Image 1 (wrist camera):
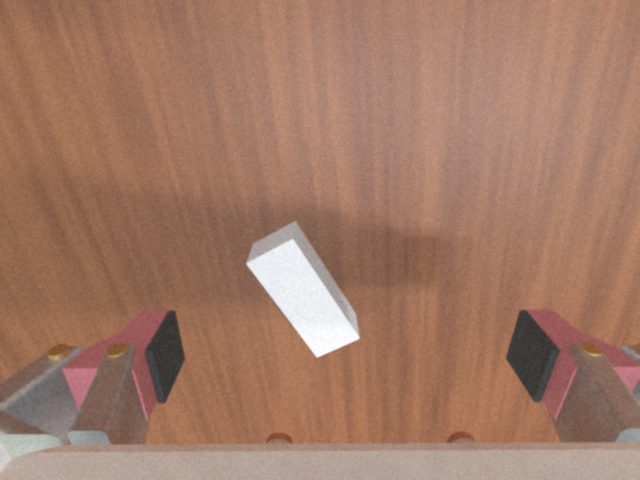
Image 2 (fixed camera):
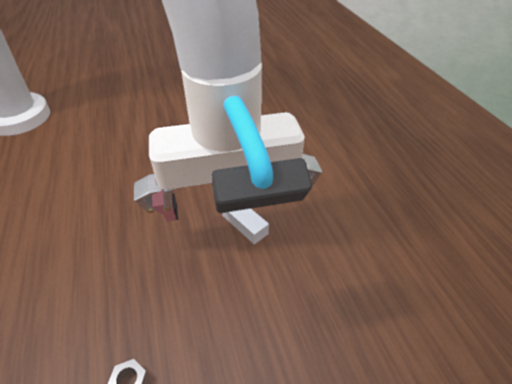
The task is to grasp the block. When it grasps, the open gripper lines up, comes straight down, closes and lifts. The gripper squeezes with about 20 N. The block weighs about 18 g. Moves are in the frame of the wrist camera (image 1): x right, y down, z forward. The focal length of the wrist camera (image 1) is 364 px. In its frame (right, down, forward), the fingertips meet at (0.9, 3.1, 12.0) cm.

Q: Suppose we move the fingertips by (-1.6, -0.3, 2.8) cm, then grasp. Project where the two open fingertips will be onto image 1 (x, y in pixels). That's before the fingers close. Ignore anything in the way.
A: (167, 308) and (436, 308)

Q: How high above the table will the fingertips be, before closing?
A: 2.0 cm

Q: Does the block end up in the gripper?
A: No.
